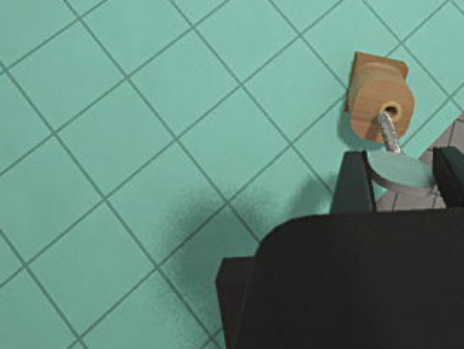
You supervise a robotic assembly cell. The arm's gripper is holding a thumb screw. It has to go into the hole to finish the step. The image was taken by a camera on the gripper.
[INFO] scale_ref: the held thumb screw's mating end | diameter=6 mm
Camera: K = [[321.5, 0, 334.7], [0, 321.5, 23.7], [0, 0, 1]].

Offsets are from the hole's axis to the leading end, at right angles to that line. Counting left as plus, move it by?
-3.9 mm
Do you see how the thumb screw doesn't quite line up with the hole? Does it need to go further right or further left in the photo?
It needs to go further right.
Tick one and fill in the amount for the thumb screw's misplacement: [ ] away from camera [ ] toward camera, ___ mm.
Toward camera, 1.9 mm
